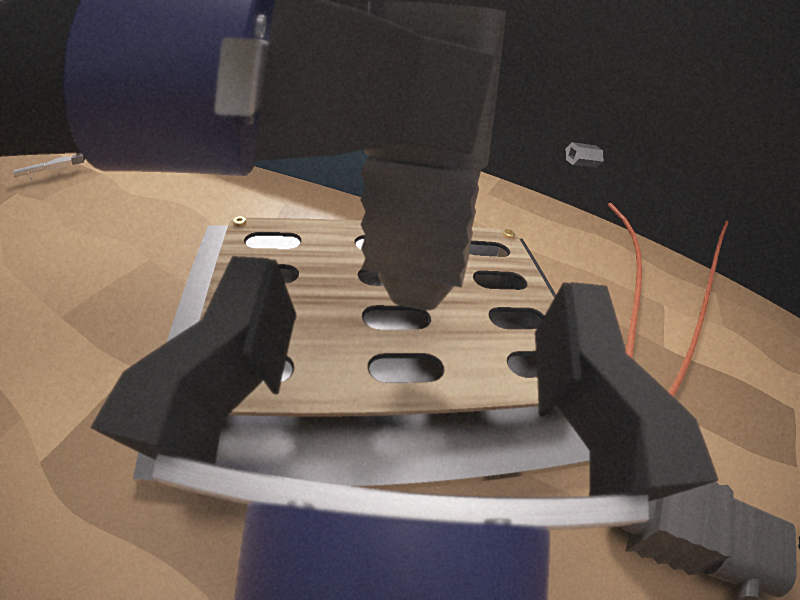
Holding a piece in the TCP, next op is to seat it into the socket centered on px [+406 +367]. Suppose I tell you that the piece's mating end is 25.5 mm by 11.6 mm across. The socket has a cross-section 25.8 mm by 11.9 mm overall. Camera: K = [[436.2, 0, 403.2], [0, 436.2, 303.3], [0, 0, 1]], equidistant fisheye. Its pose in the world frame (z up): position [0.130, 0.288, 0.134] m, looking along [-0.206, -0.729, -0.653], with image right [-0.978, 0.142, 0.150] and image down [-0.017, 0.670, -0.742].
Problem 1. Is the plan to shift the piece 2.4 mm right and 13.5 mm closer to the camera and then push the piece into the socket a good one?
Not yet. Tilt the piece's top 6° right and 3° closer to the camera, pivoting on its tip. Turn it 22° counterclockwise, as seen from its top. Then make that move, and slide it straight in.
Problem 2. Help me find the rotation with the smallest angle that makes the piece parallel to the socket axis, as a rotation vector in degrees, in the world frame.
[-5, -5, 0]
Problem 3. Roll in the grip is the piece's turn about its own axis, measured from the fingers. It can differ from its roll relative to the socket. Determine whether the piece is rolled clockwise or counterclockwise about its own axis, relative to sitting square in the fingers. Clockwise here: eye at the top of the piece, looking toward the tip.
clockwise
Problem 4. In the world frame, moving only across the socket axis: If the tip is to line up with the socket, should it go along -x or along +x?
+x
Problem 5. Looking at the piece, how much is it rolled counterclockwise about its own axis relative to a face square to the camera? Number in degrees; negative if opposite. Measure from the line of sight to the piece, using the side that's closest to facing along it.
-10
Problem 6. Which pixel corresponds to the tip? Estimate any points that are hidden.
(414, 301)
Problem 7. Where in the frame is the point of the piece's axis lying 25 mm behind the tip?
(419, 236)
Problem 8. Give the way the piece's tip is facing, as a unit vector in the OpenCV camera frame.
[-0.05, 0.79, 0.61]
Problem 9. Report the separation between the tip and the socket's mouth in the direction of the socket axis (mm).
18.4
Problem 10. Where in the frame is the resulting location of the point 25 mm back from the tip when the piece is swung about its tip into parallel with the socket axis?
(428, 239)
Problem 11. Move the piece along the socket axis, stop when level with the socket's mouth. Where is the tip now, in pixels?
(406, 338)
